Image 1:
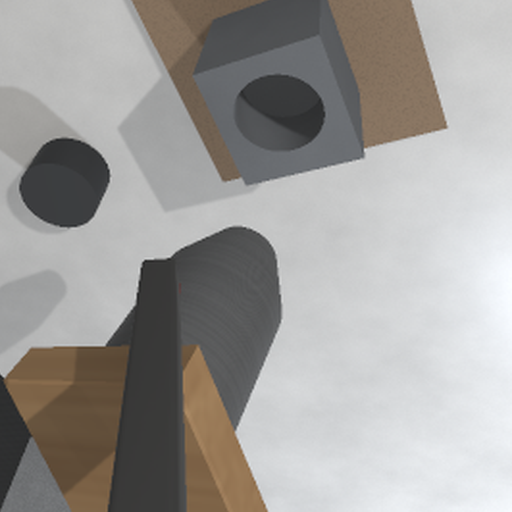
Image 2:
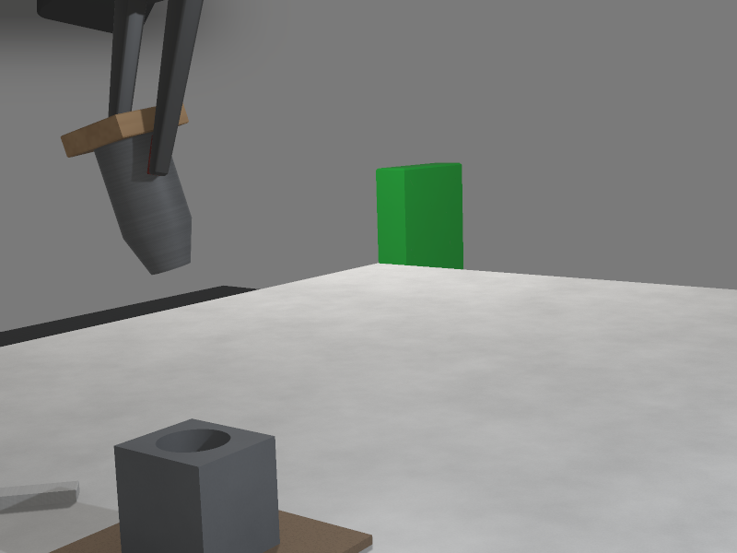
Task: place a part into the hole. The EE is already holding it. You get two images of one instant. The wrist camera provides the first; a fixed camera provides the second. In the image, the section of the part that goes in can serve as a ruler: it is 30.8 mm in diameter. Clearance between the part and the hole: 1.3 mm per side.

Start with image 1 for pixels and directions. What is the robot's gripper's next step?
Tilt the part's tail end 13 deg right and 7 deg away from the camera, pivoting on its leading end. Shift the part 4.4 mm right and 3.5 mm away from the camera. Then slide it straight in.
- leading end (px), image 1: (244, 255)
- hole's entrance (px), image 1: (278, 114)
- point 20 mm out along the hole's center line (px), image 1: (274, 145)
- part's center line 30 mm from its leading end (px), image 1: (202, 329)
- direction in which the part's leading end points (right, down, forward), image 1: [0.41, -0.39, 0.83]
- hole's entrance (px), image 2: (193, 440)
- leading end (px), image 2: (170, 268)
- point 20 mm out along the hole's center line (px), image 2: (190, 397)
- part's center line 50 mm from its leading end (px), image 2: (134, 158)
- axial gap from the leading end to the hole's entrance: 78.0 mm
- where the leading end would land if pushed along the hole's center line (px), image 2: (181, 440)
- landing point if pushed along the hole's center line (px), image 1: (267, 104)
